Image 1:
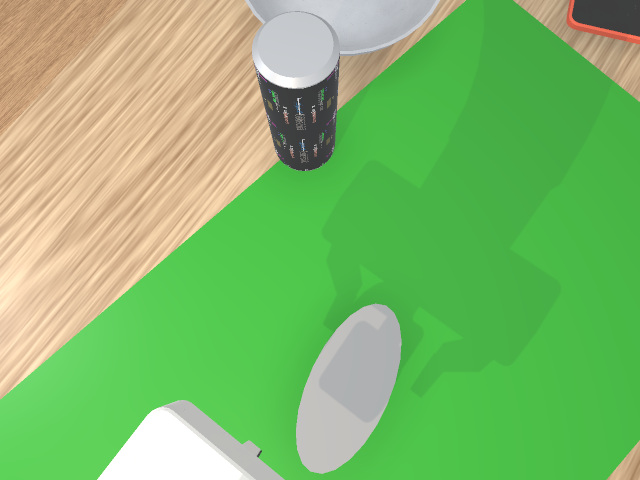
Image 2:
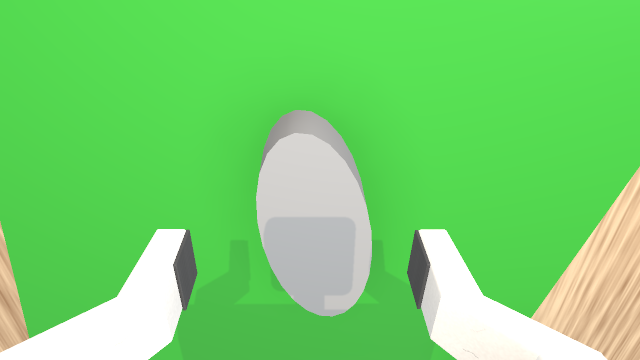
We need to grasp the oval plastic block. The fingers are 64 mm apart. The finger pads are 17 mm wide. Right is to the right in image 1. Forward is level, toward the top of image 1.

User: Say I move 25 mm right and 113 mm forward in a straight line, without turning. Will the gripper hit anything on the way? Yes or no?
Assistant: No
